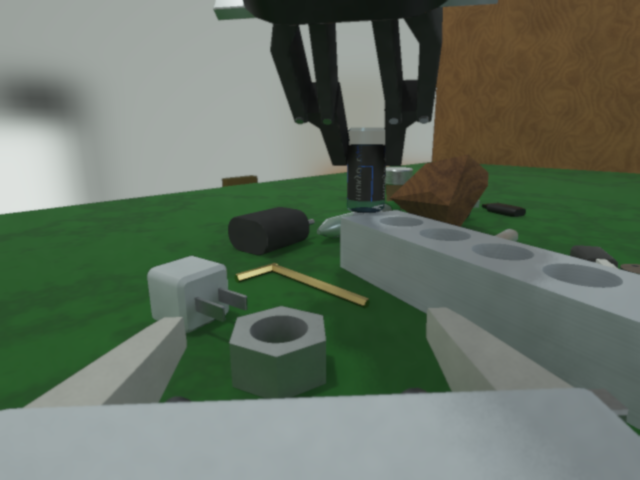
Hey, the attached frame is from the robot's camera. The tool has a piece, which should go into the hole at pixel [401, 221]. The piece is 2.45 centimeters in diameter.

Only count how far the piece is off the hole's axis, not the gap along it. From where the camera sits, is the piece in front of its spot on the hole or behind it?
behind

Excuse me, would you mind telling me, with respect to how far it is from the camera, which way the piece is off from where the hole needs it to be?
Too far from the camera

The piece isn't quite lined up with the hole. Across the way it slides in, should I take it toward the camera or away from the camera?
toward

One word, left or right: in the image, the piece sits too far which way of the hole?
left

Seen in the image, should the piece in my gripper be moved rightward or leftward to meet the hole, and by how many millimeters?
Rightward, 22.2 mm

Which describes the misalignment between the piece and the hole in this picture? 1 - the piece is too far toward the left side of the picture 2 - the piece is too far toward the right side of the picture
1
